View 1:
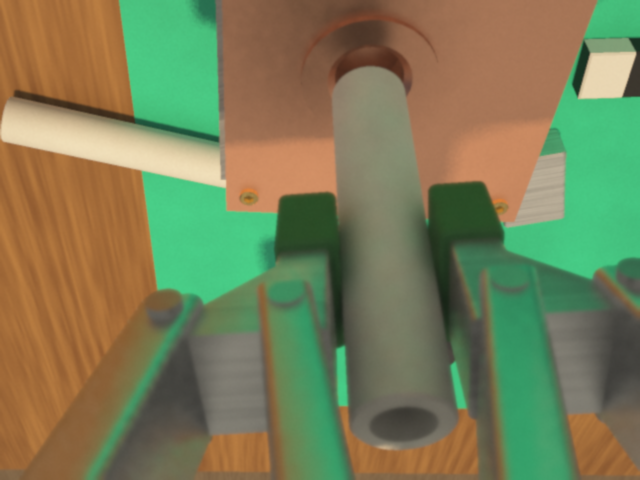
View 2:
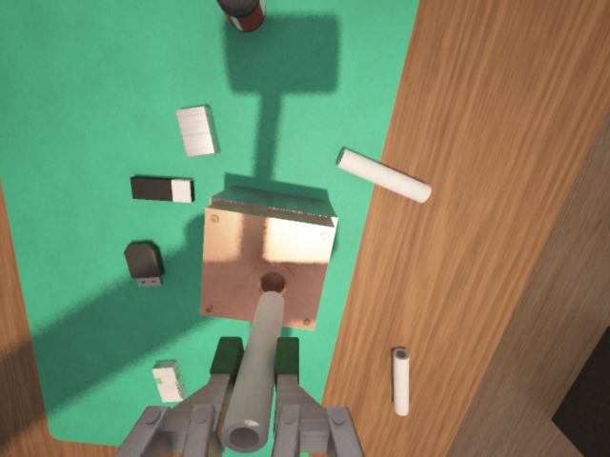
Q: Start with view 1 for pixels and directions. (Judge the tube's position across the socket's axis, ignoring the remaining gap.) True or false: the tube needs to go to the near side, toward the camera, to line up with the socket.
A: False
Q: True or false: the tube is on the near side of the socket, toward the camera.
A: True
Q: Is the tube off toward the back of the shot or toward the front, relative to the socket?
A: Toward the front
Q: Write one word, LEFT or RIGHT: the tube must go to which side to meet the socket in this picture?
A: RIGHT
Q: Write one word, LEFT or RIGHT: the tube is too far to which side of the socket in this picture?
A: LEFT
